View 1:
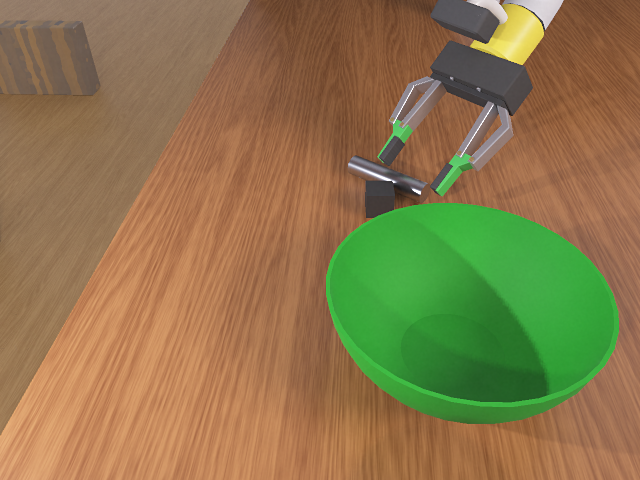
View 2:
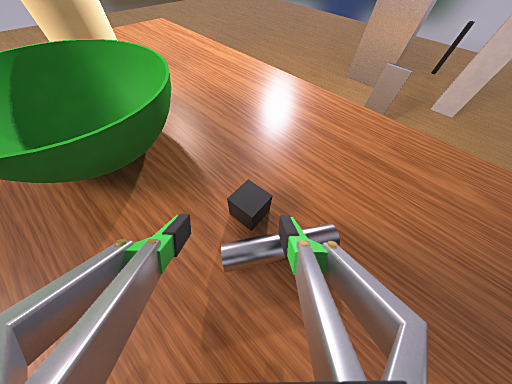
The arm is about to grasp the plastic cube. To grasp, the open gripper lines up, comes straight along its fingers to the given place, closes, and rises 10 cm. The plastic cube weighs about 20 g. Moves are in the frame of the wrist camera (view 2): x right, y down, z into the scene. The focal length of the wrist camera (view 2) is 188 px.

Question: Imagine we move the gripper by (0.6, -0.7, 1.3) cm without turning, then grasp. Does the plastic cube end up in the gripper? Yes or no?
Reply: No

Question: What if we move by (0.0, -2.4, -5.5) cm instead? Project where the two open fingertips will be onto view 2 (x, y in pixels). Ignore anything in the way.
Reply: (147, 191) and (293, 194)

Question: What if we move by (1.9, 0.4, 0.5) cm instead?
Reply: (217, 228) and (302, 229)

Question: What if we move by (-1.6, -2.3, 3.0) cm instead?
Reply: (184, 192) and (257, 193)

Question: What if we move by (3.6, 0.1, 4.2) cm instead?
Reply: (243, 218) and (310, 219)

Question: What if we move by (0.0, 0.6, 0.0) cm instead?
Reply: (190, 233) and (278, 234)

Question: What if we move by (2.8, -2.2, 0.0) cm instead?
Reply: (229, 194) and (316, 196)
